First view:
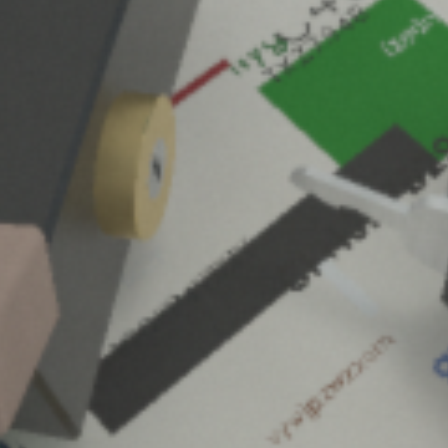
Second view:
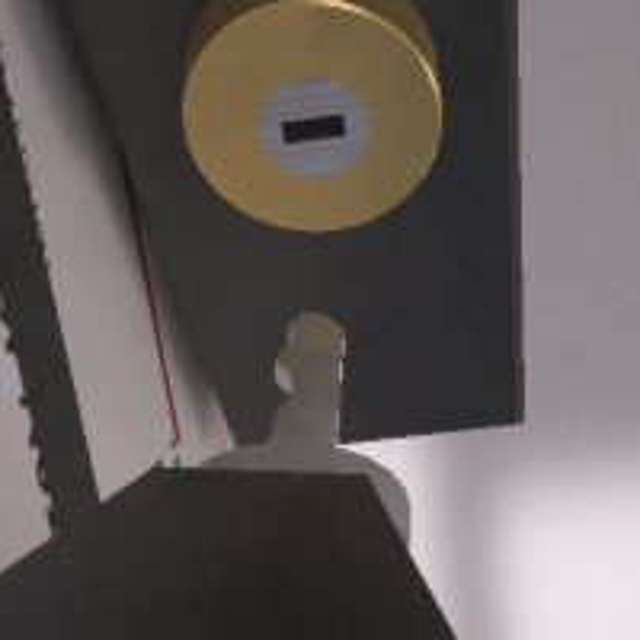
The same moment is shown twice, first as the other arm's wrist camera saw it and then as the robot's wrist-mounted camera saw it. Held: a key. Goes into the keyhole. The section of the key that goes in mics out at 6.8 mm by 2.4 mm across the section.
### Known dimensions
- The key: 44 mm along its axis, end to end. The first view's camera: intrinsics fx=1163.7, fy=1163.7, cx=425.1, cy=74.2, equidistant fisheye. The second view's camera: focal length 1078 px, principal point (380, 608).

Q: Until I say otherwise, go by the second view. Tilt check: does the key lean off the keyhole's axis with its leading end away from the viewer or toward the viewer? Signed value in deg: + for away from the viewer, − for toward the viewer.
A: +16
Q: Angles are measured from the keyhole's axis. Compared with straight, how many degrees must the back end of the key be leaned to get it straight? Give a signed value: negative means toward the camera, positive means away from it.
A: +16°
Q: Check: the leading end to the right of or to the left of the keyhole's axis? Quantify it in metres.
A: Left, 0.001 m
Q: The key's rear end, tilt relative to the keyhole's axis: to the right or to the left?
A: Left
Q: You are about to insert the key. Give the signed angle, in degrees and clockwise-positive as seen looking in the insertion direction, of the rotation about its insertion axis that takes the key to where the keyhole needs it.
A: -10°
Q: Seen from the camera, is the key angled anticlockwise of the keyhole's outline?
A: No
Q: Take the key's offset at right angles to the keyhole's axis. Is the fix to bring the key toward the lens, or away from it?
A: Toward the lens, 4 mm.
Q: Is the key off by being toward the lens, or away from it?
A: Away from the lens, 4 mm.
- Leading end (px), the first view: (292, 174)
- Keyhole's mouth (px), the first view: (157, 168)
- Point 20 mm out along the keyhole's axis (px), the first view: (253, 182)
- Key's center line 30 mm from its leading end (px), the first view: (430, 230)
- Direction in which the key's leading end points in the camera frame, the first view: [-0.92, -0.35, 0.18]
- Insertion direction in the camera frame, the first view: [-0.99, -0.12, 0.03]
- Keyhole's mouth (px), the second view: (313, 129)
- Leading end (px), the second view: (312, 323)
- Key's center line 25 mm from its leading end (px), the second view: (297, 463)
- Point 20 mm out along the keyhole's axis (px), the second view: (315, 248)
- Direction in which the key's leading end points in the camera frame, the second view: [0.01, -0.68, 0.73]
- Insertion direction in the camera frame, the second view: [-0.04, -0.86, 0.51]
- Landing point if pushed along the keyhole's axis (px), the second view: (309, 156)
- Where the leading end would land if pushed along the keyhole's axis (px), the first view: (161, 157)
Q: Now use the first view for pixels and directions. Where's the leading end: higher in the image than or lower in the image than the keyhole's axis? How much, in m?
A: Higher, 0.002 m
